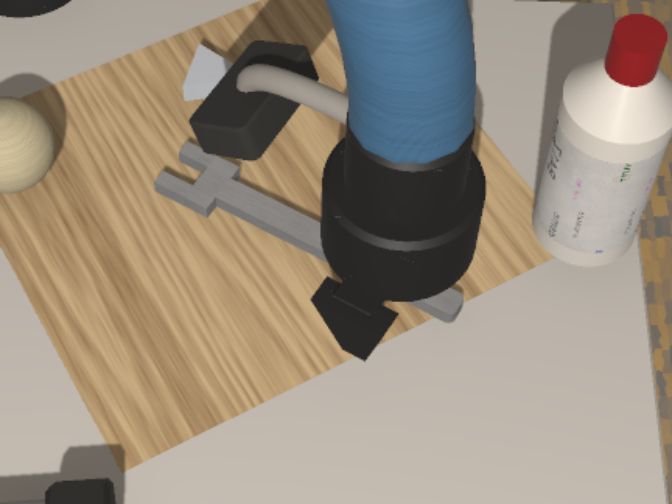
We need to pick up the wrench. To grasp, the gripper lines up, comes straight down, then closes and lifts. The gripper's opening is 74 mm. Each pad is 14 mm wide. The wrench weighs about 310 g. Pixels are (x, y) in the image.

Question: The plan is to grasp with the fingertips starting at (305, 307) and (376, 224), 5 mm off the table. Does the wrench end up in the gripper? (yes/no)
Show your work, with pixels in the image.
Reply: Way in: clear.
The fingers overlap it by 5 mm from their tips.
Width at the pads: 16 mm
Once gripped, the pads press on it head-on.
Weight: about 310 g
Center of mass: (297, 229), 37 mm horizontally from the middle of where it's gripped
The pads can hold that.
Answer: yes
